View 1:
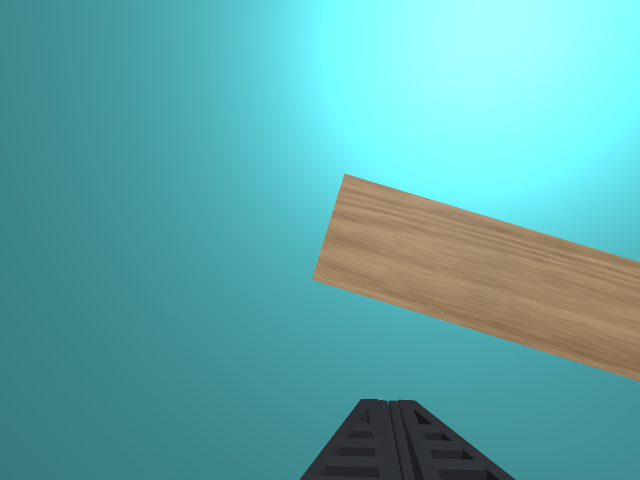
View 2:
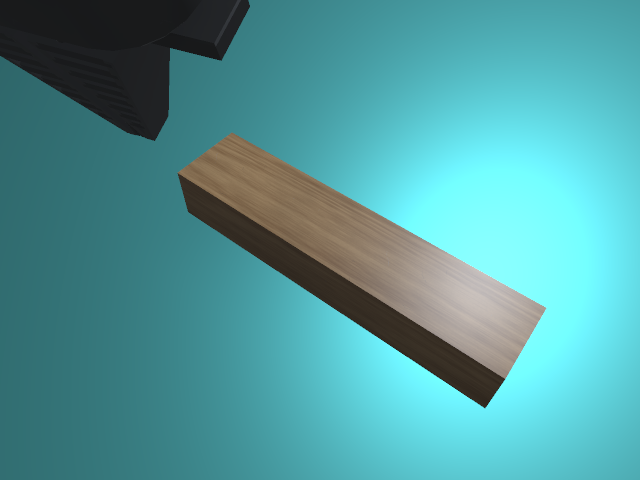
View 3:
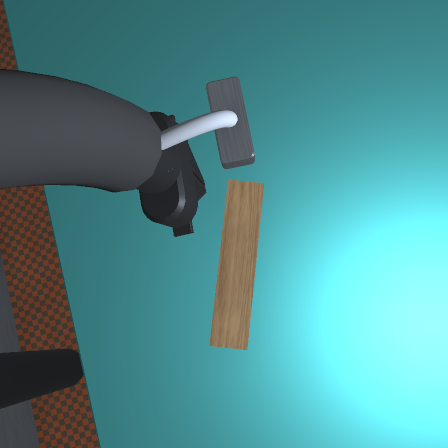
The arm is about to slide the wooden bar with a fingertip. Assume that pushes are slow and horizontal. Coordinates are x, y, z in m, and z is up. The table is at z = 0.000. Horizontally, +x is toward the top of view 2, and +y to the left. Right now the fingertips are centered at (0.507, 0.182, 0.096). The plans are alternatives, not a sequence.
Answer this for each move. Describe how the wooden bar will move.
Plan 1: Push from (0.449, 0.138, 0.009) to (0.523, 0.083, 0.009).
It slides, and turns counterclockwise by about 20° (seen from above).
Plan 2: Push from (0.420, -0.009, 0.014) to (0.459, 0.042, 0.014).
It slides along with almost no turn.
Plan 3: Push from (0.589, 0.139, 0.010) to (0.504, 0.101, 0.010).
It slides, and turns counterclockwise by about 15° (seen from above).
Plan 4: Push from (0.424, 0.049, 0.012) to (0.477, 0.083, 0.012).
It slides, and turns counterclockwise by about 10° (seen from above).
